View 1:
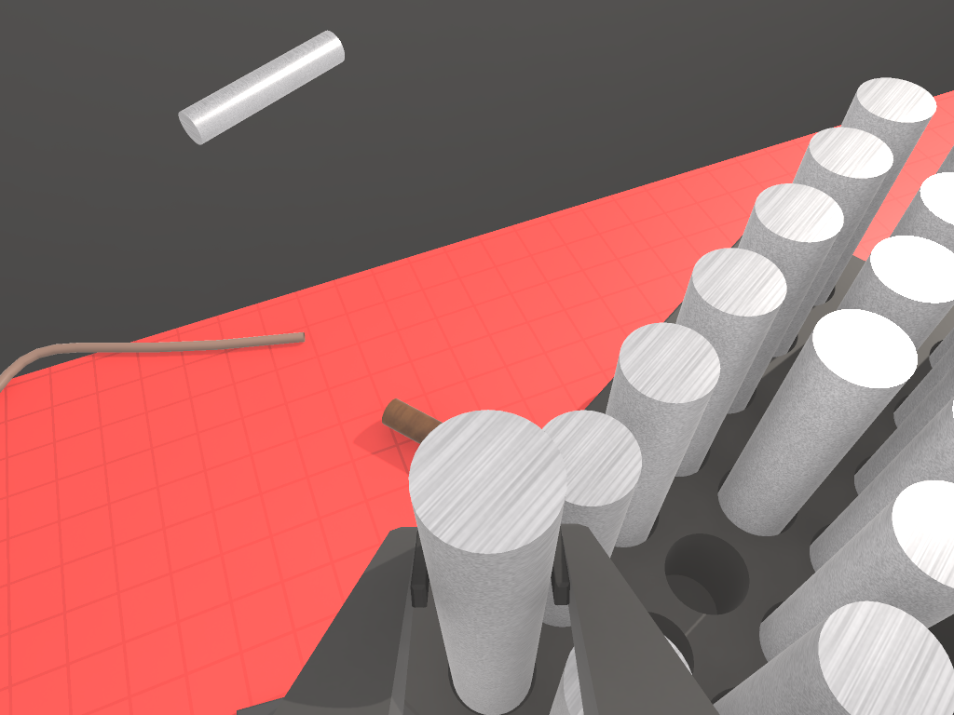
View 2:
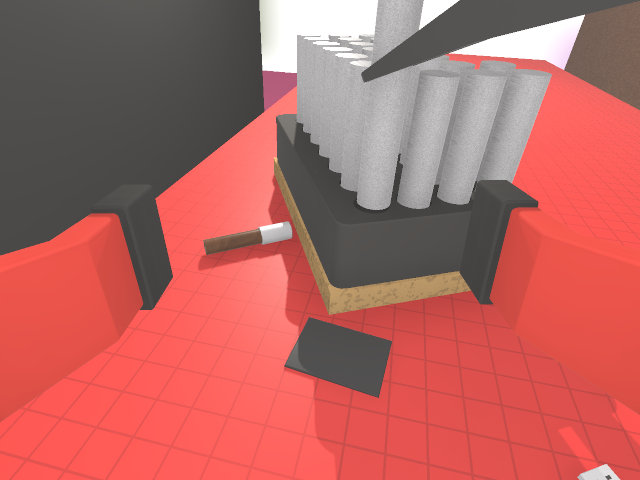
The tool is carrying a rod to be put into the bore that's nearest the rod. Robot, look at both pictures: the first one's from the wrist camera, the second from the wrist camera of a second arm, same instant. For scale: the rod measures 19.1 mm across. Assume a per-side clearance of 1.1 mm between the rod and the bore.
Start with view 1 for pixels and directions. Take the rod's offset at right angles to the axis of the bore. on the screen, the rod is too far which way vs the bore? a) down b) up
a
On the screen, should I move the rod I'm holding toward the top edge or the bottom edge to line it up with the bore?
top
